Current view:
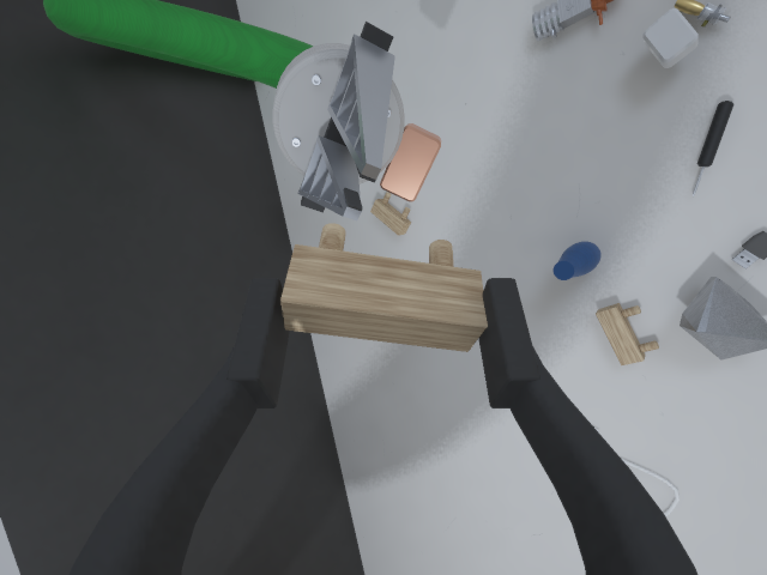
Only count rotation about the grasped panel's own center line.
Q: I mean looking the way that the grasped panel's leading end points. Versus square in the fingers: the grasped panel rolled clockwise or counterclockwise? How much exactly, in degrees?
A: 9° clockwise
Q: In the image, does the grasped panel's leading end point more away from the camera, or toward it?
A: Away
